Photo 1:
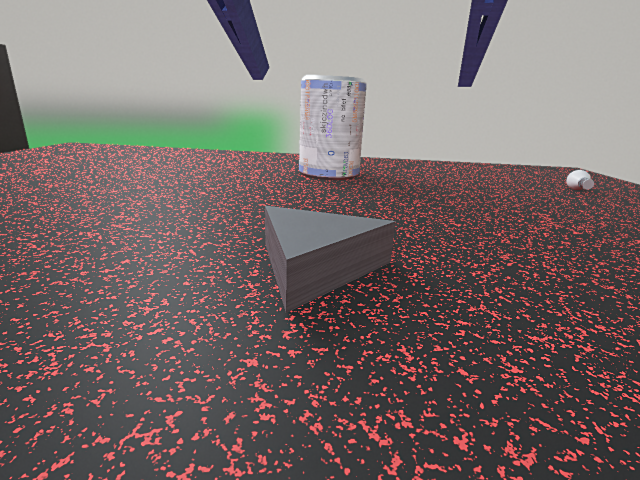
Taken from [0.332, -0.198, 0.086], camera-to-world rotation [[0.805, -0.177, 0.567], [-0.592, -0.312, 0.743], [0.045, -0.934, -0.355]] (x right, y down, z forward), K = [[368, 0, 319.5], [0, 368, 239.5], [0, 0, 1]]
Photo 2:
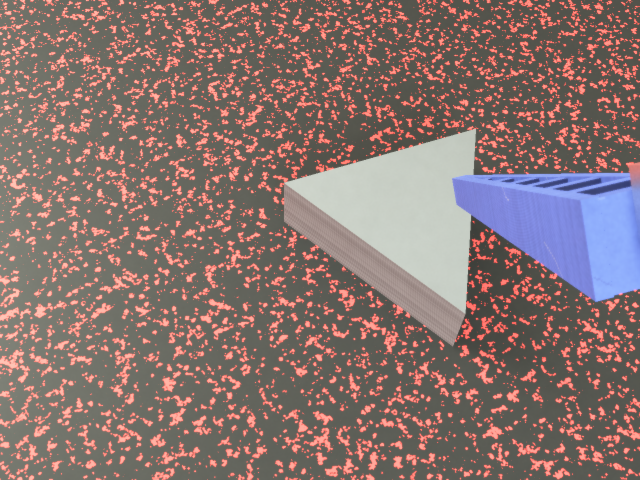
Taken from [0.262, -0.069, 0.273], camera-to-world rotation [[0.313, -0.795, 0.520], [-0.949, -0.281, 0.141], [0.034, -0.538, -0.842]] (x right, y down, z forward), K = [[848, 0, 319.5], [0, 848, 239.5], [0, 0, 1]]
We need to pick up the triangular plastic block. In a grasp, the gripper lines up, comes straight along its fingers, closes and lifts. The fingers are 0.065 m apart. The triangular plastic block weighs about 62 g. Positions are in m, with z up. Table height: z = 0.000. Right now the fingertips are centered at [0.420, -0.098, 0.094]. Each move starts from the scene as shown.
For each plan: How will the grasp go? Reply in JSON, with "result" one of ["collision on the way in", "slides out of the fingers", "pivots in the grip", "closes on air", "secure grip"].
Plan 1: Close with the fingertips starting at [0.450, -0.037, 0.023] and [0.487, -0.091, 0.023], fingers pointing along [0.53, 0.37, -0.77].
{"result": "collision on the way in"}
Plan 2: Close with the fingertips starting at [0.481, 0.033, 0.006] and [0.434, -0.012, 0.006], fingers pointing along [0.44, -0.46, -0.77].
{"result": "collision on the way in"}
